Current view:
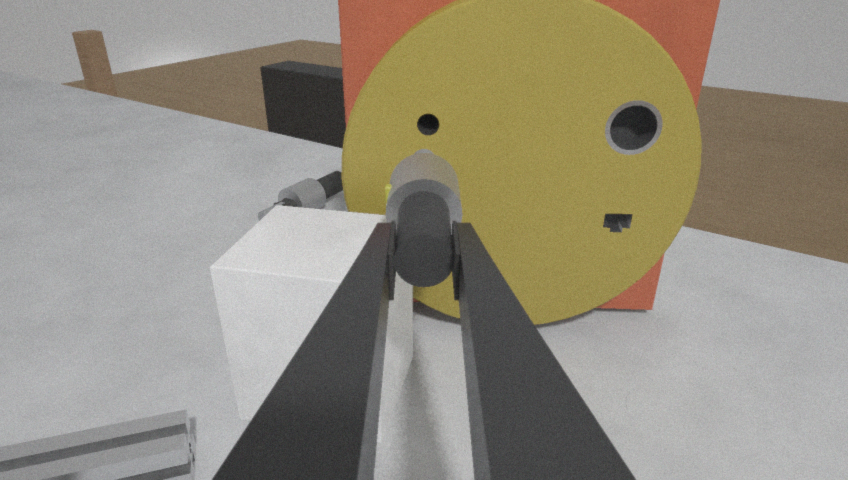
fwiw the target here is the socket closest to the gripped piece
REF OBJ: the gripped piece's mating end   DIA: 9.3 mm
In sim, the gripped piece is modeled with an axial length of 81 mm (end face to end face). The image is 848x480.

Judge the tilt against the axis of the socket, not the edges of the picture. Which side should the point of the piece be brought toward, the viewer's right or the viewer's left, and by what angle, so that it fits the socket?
The viewer's right, 3.4°
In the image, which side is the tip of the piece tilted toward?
Left
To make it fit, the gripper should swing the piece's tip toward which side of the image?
Right
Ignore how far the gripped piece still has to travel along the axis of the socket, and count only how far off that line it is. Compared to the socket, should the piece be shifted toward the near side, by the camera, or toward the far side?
Toward the near side, 6.9 mm.
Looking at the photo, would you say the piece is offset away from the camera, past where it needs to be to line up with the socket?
Yes
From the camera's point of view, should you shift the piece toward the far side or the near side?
The near side
